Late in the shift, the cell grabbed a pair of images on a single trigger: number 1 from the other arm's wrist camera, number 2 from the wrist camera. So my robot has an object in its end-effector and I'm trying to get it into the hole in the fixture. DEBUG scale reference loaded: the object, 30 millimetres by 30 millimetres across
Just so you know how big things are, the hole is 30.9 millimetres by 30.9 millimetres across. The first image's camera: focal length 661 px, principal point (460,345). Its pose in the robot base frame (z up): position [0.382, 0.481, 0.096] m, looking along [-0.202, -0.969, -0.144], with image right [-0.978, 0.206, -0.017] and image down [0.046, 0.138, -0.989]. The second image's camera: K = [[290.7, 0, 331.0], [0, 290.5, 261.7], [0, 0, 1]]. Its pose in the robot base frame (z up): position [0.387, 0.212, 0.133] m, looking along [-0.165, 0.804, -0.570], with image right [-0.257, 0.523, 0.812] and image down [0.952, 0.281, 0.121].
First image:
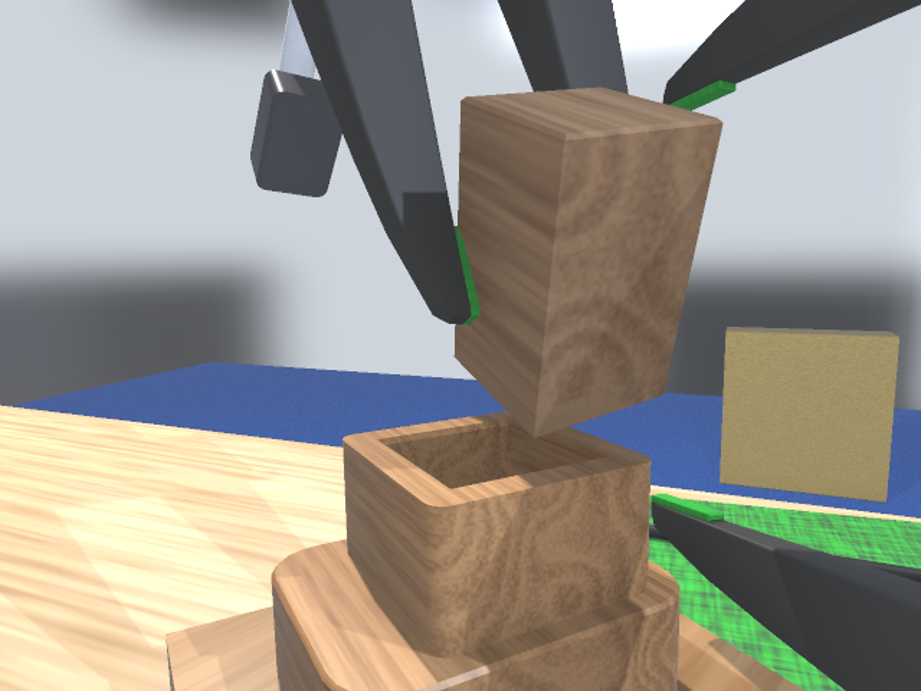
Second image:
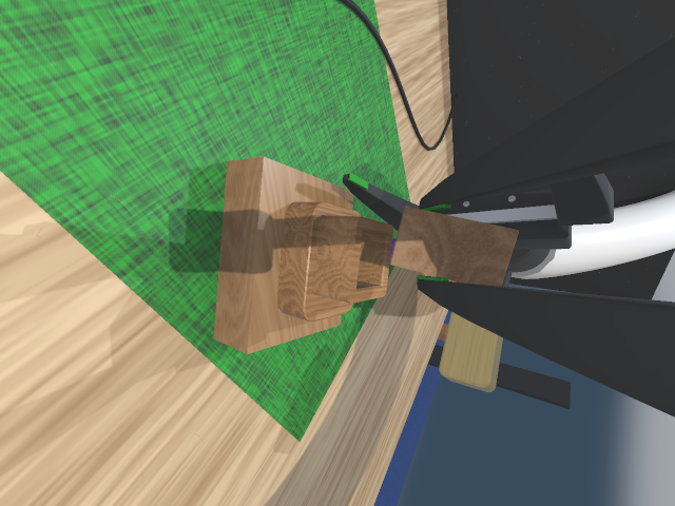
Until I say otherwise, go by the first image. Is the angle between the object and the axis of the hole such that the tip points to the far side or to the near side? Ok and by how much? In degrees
22° to the far side
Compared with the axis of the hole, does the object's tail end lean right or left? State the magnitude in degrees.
4° right
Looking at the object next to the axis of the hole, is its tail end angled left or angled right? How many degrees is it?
4° right
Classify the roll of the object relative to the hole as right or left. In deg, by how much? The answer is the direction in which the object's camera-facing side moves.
0°
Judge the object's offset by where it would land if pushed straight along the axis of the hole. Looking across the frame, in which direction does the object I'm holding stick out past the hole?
To the right.
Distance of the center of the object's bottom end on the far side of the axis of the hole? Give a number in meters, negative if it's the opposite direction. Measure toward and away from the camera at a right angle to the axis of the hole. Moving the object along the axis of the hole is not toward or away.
0.007
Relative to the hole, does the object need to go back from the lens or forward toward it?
Forward toward the lens, 7 mm.
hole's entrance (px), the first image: (487,447)
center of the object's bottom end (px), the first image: (554,378)
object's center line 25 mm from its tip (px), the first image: (567,264)
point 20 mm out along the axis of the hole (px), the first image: (485,346)
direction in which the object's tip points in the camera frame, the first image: [-0.03, 0.86, 0.51]
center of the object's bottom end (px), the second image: (397,236)
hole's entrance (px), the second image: (373,260)
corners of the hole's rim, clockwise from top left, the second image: (363,231), (387,236), (382,285), (357,289)
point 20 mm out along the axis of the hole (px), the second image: (407,265)
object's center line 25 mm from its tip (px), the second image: (444,247)
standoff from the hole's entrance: 0.012 m
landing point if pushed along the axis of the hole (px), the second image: (377,234)
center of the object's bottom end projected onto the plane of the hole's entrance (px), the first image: (554,437)
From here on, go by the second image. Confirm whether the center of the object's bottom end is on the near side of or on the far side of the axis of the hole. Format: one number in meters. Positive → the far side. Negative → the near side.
0.001
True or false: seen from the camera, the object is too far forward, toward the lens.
False
